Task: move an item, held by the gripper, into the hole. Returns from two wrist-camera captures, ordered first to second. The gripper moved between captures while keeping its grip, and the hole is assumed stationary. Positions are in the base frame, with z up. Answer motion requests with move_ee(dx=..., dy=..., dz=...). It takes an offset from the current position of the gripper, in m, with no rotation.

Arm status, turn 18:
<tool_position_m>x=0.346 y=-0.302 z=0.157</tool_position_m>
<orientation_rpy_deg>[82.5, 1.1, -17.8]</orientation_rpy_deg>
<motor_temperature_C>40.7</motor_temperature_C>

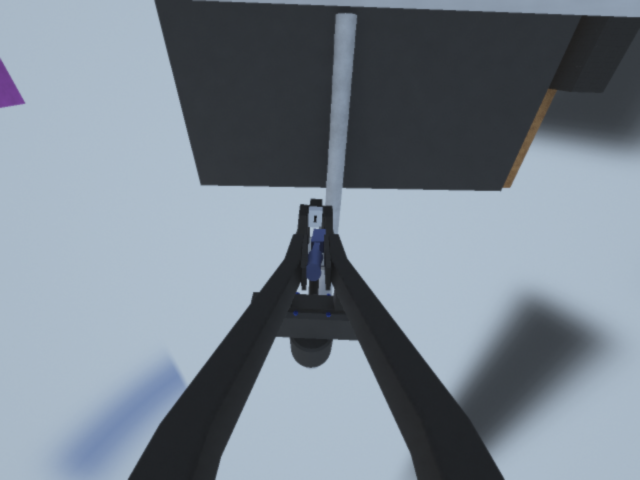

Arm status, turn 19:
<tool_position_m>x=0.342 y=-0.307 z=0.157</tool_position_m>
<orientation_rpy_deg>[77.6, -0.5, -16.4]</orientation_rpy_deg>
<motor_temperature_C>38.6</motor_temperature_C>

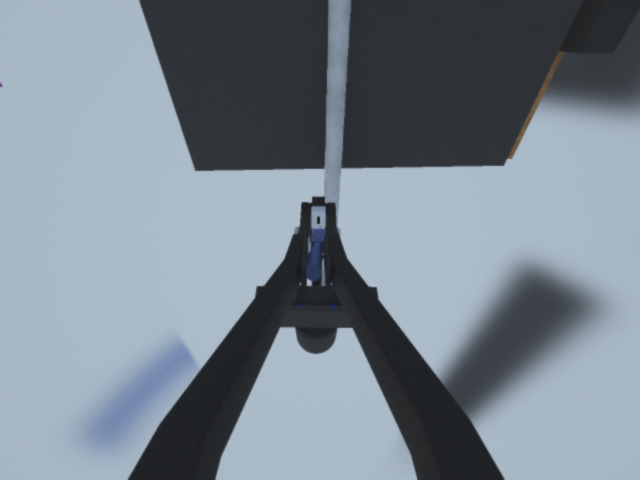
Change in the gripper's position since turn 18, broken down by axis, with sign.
x=-0.004 y=-0.005 z=0.000
